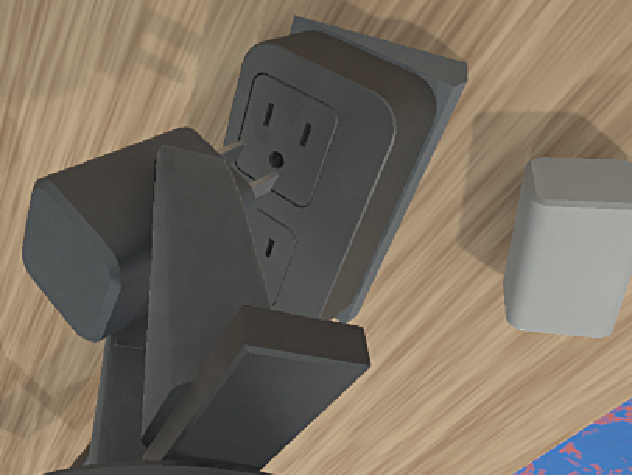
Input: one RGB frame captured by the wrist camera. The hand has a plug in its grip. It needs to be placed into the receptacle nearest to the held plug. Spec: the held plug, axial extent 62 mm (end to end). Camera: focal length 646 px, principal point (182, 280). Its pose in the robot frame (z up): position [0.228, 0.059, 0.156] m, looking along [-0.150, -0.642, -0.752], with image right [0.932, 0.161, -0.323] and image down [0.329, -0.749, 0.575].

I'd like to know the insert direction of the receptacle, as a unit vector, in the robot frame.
[0.42, 0.00, -0.91]

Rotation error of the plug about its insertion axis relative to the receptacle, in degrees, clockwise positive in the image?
+14

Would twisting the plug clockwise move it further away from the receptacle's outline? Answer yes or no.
Yes

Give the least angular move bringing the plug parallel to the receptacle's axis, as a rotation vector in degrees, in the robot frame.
[-2, 2, -1]

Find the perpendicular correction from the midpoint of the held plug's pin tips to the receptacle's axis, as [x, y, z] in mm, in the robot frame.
[-0.3, 7.9, -0.1]

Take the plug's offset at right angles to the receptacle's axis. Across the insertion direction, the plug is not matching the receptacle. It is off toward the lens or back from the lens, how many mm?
Back from the lens, 5 mm.

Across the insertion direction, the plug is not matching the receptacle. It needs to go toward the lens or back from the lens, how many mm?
Toward the lens, 5 mm.

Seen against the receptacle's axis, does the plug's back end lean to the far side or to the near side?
far side

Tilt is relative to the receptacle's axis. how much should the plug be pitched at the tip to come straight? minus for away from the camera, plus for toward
-3°

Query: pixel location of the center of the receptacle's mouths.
(281, 141)

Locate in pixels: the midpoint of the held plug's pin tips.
(249, 178)

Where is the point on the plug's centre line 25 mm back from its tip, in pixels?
(184, 209)

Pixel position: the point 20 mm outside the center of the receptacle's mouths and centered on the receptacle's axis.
(235, 161)

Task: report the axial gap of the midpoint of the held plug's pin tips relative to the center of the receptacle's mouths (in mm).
12

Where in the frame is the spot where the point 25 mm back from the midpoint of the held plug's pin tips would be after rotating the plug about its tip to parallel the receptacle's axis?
(186, 207)

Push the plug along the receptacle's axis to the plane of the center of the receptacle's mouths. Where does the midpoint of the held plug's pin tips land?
(275, 166)

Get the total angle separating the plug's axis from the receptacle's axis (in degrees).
3
